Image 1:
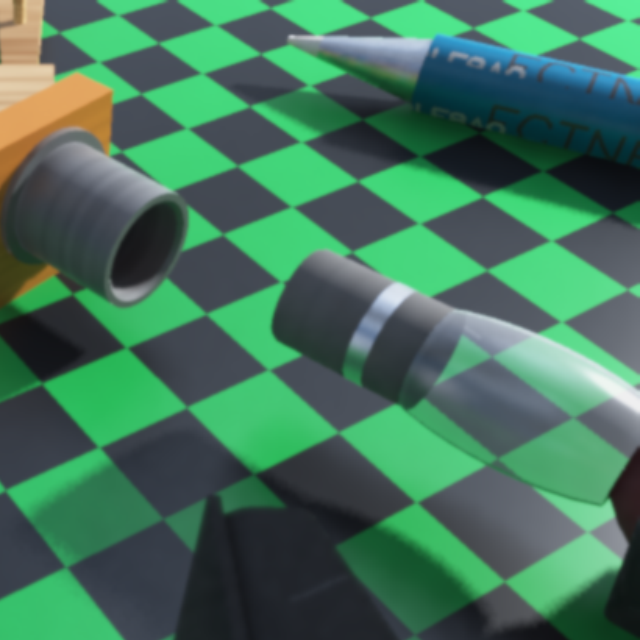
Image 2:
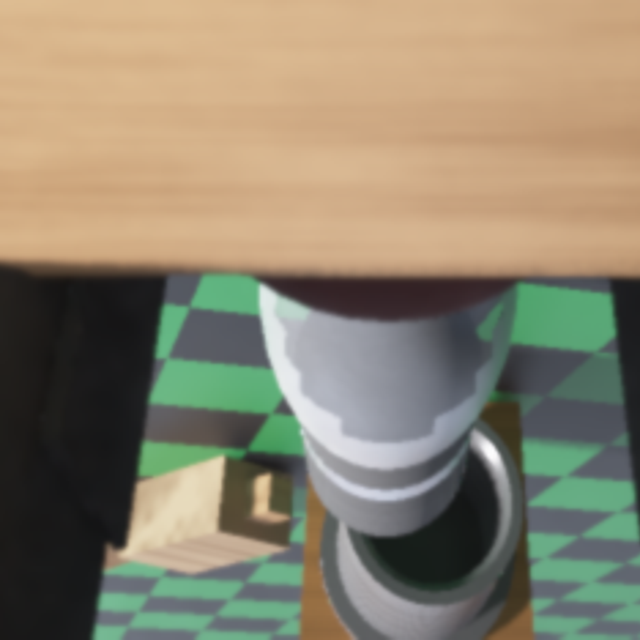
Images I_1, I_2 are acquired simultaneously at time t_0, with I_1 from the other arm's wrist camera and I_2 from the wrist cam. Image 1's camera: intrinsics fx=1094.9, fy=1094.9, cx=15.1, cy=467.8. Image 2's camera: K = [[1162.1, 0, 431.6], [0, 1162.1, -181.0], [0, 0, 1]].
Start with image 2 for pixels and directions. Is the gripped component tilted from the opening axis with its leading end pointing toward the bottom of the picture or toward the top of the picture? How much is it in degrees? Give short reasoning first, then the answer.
Leading end at [387, 445]
50 mm back along its center line: [390, 195]
If it were straight, that would be at [439, 194]
The difference has a component of 2.3 px toward the bottom of the picture
At about 15.29 px/mm, that's 2.3 / 15.29 = 0.2 mm
Its rear end leans asin(0.2 / 50) = 0° that way
Answer: 0 degrees

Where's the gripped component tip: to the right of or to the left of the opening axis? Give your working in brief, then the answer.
Leading end at [387, 445], opening at [433, 498]
Gap along the axis ≈ 23.8 mm
Pushed straight in, it lands at [372, 514]
Its miss has a component of 60.6 px to the left
Scale that way ≈ 9.26 px/mm
Offset = 60.6 / 9.26 = 6.5 mm
Answer: left

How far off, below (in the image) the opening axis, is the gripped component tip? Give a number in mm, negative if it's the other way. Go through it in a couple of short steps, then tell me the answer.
Leading end at [387, 445], opening at [433, 498]
Gap along the axis ≈ 23.8 mm
Pushed straight in, it lands at [372, 514]
Its miss has a component of 17.2 px toward the bottom of the picture
Scale that way ≈ 10.48 px/mm
Offset = 17.2 / 10.48 = 1.6 mm
Answer: 1.6

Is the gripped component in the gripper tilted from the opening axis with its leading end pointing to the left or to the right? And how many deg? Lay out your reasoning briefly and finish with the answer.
Leading end at [387, 445]
50 mm back along its center line: [390, 195]
If it were straight, that would be at [439, 194]
The difference has a component of 48.8 px to the left
At about 16.19 px/mm, that's 48.8 / 16.19 = 3.0 mm
Its rear end leans asin(3.0 / 50) = 3° that way, so its leading end points to the right
Answer: right, 3 degrees

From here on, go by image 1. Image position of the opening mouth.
[147, 252]

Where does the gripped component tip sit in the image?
[299, 294]

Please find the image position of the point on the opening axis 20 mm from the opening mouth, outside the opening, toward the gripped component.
[249, 311]

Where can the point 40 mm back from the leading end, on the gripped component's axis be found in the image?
[561, 425]

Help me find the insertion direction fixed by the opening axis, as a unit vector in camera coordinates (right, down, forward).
[-0.69, -0.53, 0.49]

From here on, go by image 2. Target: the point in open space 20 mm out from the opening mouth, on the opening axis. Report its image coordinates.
[453, 441]

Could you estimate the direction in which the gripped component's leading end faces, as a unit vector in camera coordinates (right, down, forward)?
[-0.03, 0.69, 0.72]

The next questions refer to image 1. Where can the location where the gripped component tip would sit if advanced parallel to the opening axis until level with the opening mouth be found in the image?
[176, 226]
